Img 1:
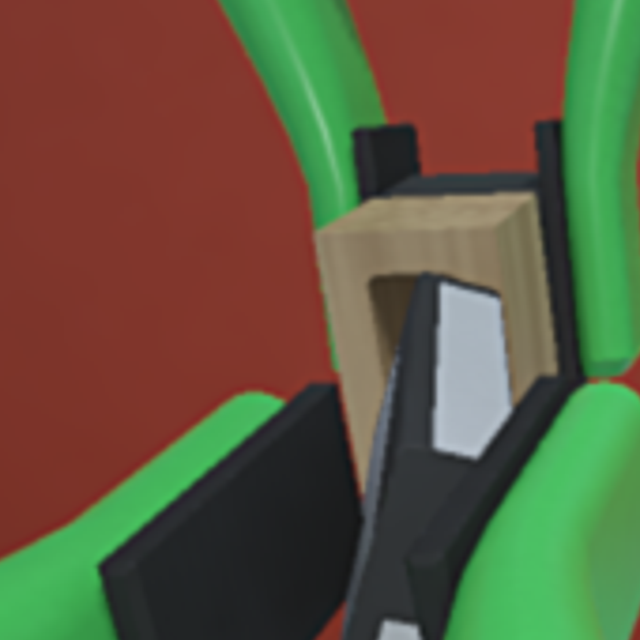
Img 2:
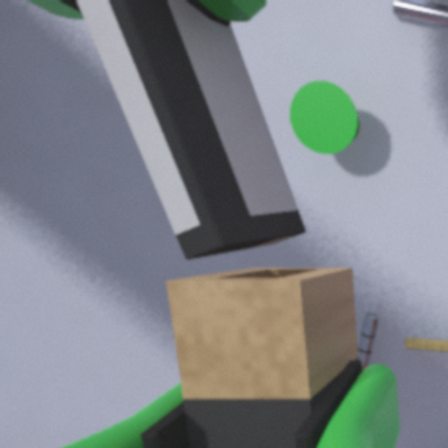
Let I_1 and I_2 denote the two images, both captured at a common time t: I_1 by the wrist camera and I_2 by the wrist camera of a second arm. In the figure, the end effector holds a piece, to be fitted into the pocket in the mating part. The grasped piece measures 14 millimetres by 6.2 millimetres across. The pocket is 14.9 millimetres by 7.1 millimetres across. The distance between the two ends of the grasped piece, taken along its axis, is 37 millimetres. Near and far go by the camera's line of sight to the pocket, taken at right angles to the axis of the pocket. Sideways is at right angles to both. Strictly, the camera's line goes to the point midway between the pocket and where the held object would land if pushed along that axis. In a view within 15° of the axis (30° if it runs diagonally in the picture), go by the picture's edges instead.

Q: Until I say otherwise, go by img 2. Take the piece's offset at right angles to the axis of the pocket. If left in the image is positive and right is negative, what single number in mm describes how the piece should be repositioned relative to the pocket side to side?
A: -2.2 mm

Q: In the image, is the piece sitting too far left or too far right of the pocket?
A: Left

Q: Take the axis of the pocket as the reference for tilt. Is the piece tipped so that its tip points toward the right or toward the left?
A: Its tip points toward the right.

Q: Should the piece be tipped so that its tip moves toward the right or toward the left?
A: Its tip should move toward the left.

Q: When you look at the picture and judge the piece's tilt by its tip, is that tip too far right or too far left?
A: The tip is too far right.
